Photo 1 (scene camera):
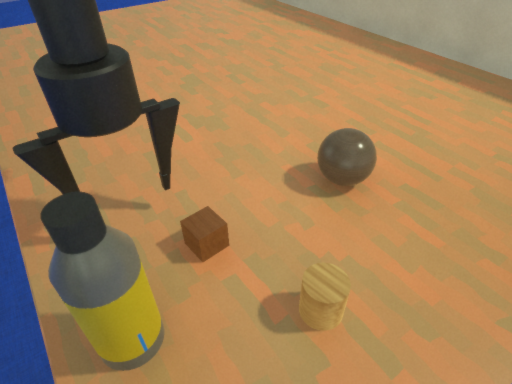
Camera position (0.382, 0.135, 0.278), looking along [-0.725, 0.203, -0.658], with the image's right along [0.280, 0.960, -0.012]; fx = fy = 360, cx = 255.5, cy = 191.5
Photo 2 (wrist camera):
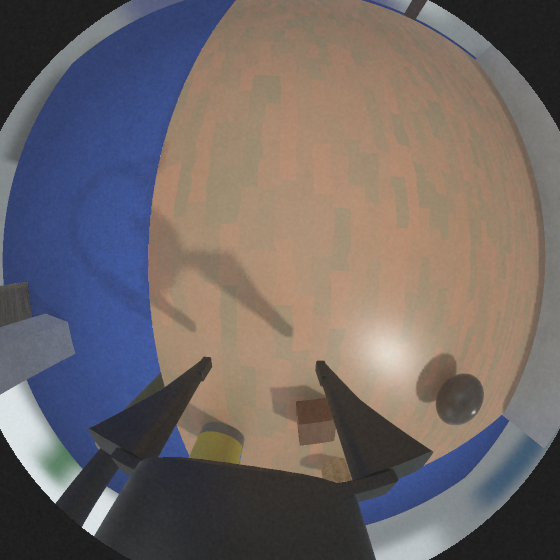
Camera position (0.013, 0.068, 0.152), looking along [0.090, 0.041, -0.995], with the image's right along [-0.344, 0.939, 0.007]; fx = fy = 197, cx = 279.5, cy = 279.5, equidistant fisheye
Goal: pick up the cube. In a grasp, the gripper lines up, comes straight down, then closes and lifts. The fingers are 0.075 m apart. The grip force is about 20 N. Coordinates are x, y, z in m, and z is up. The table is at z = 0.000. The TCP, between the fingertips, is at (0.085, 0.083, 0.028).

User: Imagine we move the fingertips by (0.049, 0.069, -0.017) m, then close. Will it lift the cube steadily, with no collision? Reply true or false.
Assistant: true

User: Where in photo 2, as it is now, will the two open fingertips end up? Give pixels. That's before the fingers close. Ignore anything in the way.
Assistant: (278, 417) and (354, 411)

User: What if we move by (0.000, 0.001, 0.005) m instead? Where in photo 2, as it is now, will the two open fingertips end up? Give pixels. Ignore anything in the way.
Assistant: (210, 366) and (317, 369)
